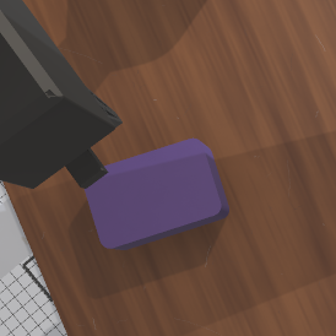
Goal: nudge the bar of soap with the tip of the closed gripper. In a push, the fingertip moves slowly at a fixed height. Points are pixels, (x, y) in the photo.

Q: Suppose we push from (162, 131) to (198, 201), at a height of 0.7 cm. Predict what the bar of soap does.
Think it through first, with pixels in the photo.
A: In the photo, it goes mostly down.
The center of mass is at (157, 195).
The push's line passes right of the center of mass.
Pushing down, right of the center of mass, turns it clockwise.
Answer: It slides, and turns clockwise by about 45° (seen from above).
